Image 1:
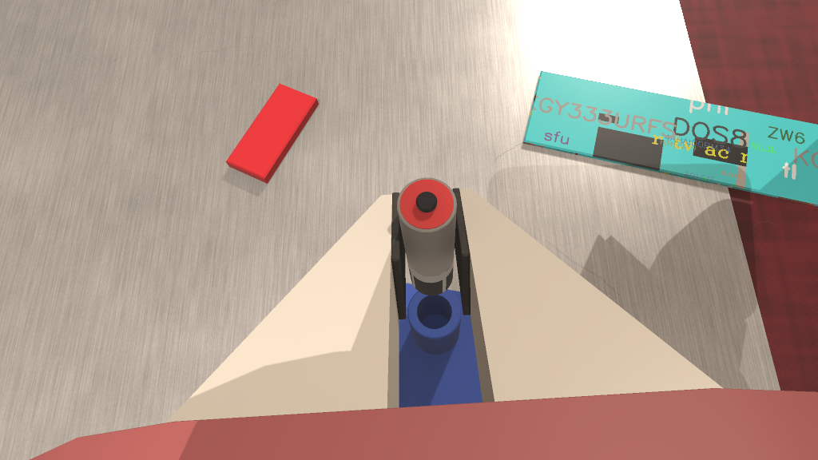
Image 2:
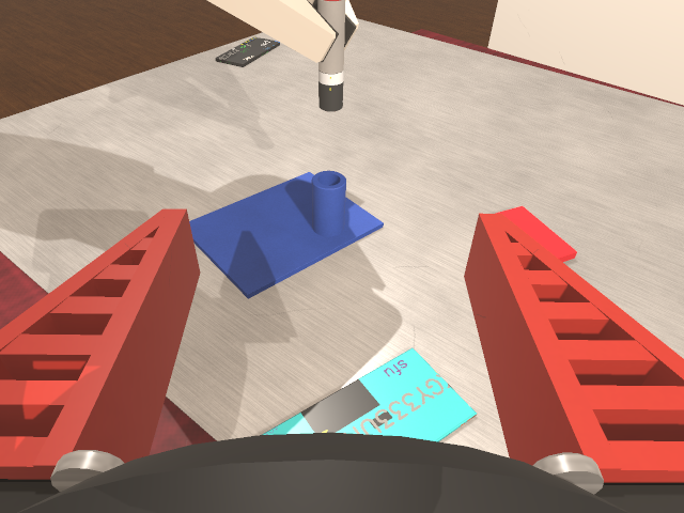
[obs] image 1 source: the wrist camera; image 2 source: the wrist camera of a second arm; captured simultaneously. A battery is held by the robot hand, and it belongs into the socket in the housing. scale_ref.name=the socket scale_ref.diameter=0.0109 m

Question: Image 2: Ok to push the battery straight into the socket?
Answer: Yes. It's lined up and straight, so slide it straight in.

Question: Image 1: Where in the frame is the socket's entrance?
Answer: [434, 311]

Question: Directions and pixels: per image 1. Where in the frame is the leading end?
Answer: [431, 275]

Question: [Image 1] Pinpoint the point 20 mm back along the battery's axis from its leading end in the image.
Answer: [429, 248]

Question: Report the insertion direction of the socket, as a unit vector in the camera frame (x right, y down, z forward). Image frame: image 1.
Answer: [0.05, 0.37, 0.93]

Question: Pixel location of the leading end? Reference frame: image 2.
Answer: [330, 107]

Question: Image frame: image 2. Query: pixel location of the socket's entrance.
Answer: [329, 179]

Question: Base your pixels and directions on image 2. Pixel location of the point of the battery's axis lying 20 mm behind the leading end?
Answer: [331, 60]

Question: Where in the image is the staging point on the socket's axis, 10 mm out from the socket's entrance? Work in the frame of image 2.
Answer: [329, 161]

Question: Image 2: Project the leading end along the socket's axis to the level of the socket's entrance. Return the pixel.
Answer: [329, 179]

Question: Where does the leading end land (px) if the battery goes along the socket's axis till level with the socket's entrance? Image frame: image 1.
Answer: [434, 311]

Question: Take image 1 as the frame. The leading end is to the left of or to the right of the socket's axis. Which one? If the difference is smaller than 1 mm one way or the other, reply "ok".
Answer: ok
